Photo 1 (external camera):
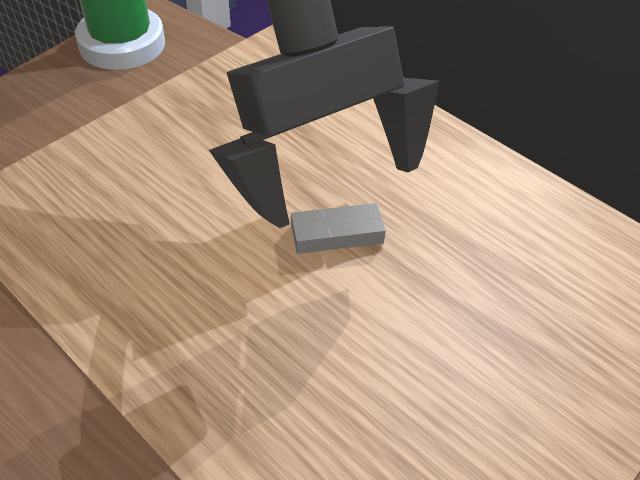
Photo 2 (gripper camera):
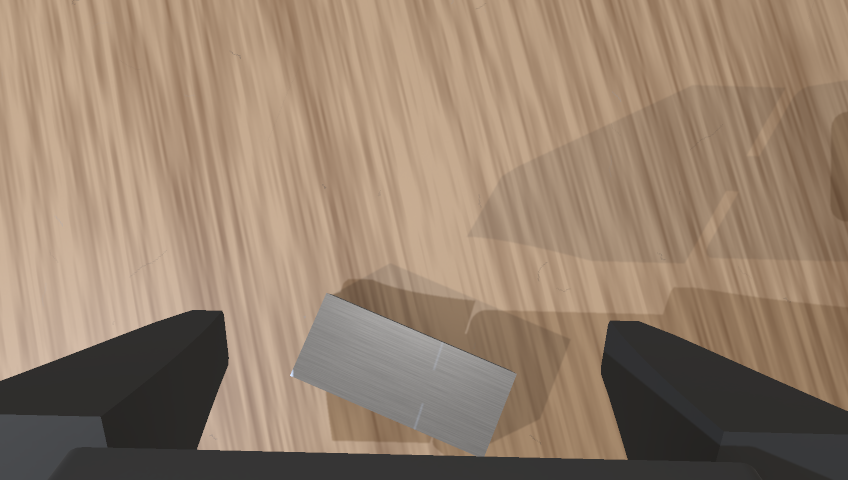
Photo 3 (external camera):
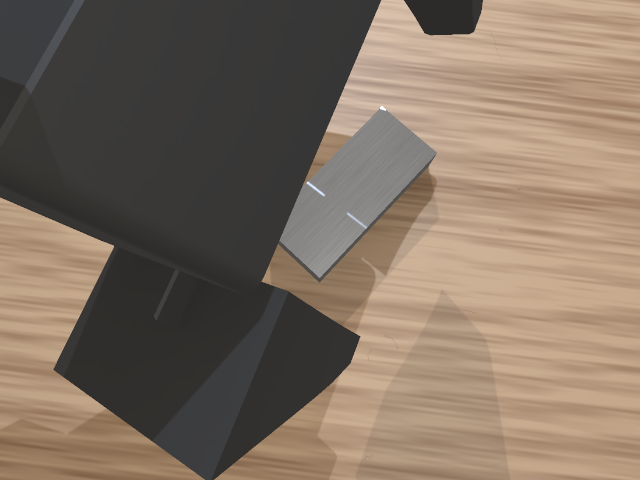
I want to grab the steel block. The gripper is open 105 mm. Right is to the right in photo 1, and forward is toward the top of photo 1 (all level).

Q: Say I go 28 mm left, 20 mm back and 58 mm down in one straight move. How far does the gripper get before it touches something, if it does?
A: About 49 mm
